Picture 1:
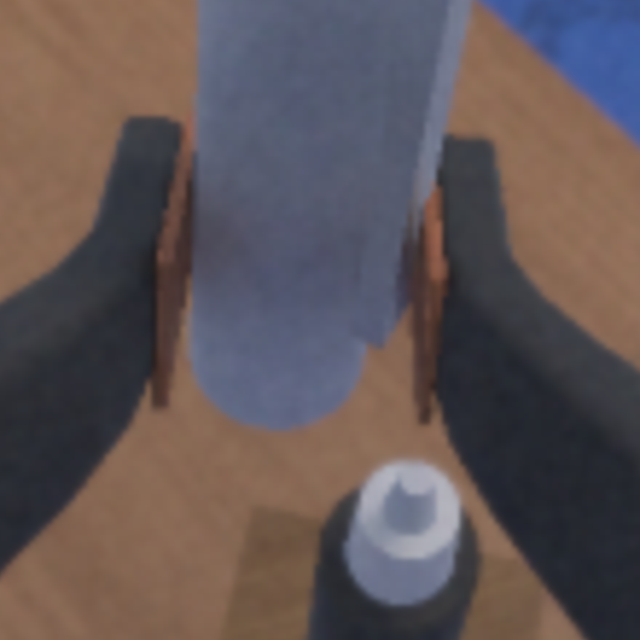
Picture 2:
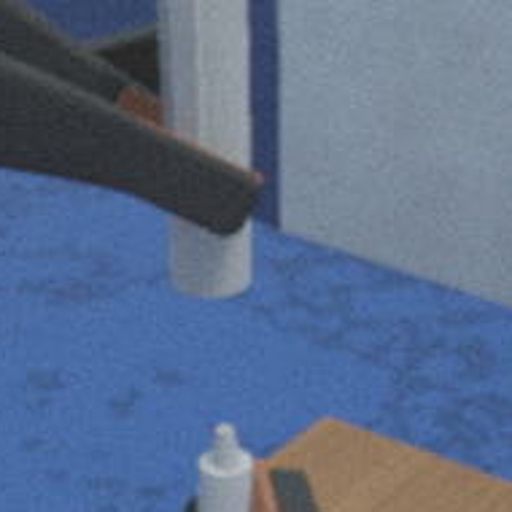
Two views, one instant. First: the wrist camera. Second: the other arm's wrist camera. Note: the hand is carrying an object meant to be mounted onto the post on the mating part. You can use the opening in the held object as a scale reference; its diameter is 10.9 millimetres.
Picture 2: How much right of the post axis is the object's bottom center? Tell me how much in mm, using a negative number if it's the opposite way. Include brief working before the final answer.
Bottom at (211,281), post at (224,429)
Gap along the axis ≈ 21.5 mm
Pushed straight on, it lands at (215,391)
Its miss has a component of 8.5 px left
Scale that way ≈ 5.82 px/mm
Offset = 8.5 / 5.82 = 1.5 mm
Answer: -1.5
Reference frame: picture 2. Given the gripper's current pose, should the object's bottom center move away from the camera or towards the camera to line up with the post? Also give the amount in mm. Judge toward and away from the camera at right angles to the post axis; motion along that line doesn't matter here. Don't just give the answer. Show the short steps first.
Picture 2: bottom at (211,281), post at (224,429)
Picture 1: bottom at (277,350), post at (416,478)
Let g be the gap along the axis, d the offset away from picture 2's camera, and s the offset to the right in picture 2
s ≈ -1.5 mm
In picture 2 it looks 25.0 mm out along the axis: 0.85 g + 0.52 d = 25.0
In picture 1 it looks -12.6 mm across the axis (right is positive): -1.0 d - 0.06 s = -12.6
Solving: g = 21.6 mm, d = 12.7 mm
Answer: Towards, 12.7 mm
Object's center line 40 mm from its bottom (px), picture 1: (309,37)
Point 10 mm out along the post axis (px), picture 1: (427,427)
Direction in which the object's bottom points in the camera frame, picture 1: [-0.12, 0.63, 0.77]
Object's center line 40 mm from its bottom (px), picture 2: (203,46)
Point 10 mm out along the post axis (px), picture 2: (223,377)
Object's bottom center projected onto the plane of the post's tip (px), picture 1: (268,469)
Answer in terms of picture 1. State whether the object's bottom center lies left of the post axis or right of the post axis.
Left
